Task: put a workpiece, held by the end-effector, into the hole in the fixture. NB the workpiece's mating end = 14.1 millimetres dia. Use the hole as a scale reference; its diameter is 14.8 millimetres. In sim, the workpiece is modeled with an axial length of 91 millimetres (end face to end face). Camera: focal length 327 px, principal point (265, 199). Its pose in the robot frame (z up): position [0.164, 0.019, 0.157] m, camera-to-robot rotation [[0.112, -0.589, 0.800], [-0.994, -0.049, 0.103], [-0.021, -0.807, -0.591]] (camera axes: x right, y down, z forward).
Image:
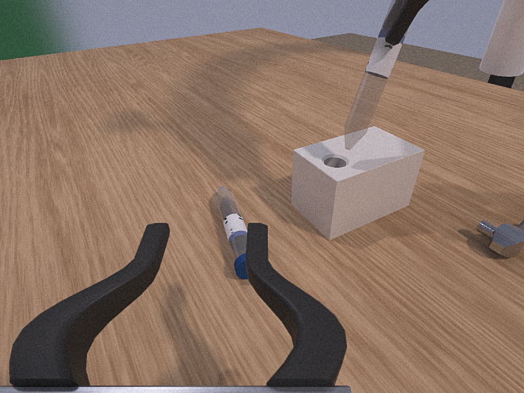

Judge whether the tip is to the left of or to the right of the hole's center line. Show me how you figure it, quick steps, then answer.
Tip at (347, 148), hole at (335, 160)
Gap along the axis ≈ 12.1 mm
Pushed straight in, it lands at (345, 165)
Its miss has a component of 10.5 px to the right
Scale that way ≈ 1.56 px/mm
Offset = 10.5 / 1.56 = 6.7 mm
Answer: right
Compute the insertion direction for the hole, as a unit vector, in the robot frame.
[0.00, 0.00, -1.00]
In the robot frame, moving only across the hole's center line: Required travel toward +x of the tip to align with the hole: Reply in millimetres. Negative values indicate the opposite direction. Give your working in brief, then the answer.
Move to the right ≈ -6.7 mm, along [-0.13, -0.99, 0.00]
Move away from the viewer ≈ 5.3 mm, along [0.99, -0.13, 0.00]
x: -6.7 × -0.13 + 5.3 × 0.99 = 6.1 mm
Answer: 6.1
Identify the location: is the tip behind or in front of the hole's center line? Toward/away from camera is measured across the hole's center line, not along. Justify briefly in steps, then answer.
Tip at (347, 148), hole at (335, 160)
Gap along the axis ≈ 12.1 mm
Pushed straight in, it lands at (345, 165)
Its miss has a component of 4.0 px toward the viewer
Scale that way ≈ 0.75 px/mm
Offset = 4.0 / 0.75 = 5.3 mm
Answer: in front
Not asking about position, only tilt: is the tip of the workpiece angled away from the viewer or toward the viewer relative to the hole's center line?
toward
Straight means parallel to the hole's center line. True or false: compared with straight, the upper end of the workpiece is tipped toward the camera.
False
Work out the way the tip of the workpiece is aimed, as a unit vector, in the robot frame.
[-0.32, 0.28, -0.91]
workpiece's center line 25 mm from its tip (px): (363, 109)
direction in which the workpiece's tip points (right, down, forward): [-0.30, 0.90, 0.31]
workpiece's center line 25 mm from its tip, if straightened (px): (352, 110)
